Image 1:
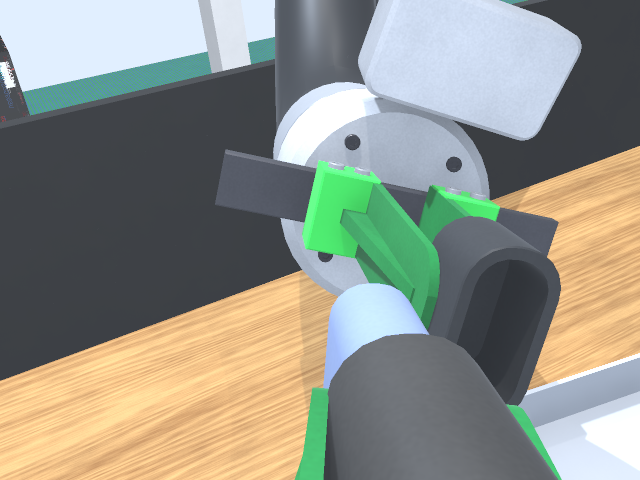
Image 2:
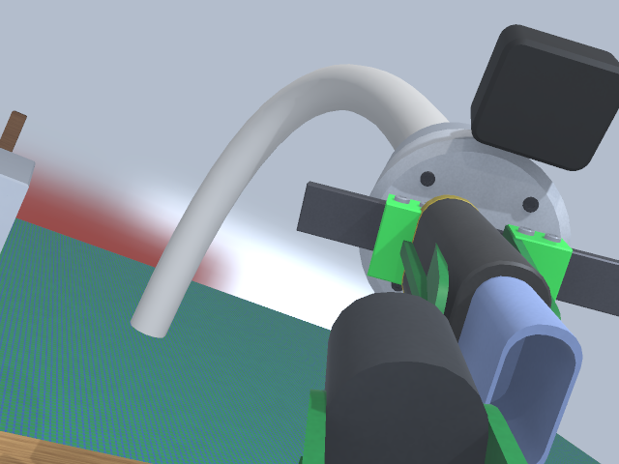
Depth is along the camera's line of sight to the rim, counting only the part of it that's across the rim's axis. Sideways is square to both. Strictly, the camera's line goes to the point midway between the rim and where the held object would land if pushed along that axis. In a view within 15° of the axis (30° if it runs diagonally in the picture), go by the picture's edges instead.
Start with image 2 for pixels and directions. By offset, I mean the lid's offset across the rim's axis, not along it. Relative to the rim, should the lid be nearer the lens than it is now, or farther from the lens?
Farther
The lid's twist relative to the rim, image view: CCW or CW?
CCW
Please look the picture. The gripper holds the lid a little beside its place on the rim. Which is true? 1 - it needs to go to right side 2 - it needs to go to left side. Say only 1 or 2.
1
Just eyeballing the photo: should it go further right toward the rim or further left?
It should go further right.
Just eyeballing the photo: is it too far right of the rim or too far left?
It's too far left.
